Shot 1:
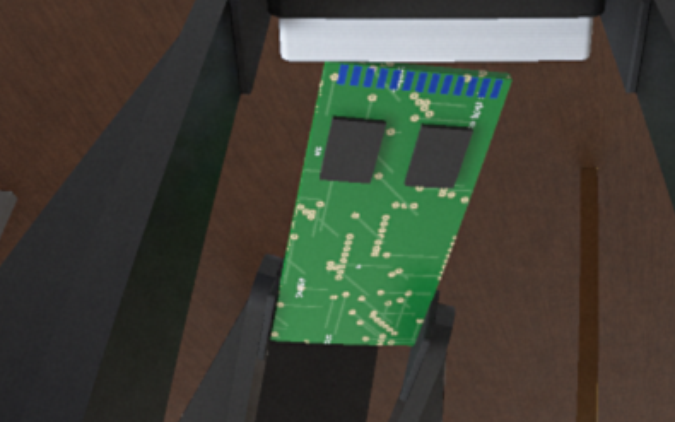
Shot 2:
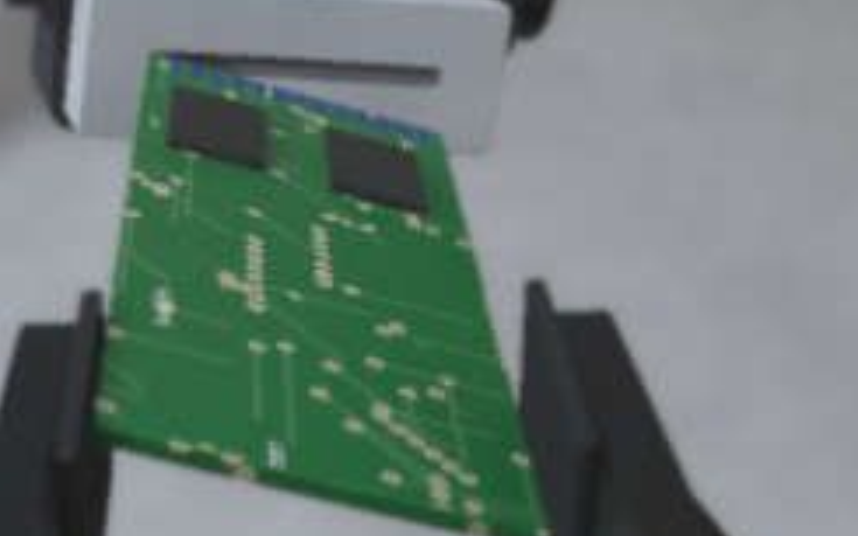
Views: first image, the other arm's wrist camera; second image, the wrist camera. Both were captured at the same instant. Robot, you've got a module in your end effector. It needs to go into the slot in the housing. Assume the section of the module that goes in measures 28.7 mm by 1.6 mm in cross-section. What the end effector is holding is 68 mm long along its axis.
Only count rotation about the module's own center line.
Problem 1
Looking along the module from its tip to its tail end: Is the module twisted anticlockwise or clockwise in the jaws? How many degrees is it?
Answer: anticlockwise, 18°

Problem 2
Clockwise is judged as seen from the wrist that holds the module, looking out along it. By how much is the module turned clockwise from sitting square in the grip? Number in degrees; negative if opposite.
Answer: 18

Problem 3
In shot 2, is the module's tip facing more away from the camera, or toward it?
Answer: away

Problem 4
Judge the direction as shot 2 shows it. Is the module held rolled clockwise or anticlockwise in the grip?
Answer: clockwise
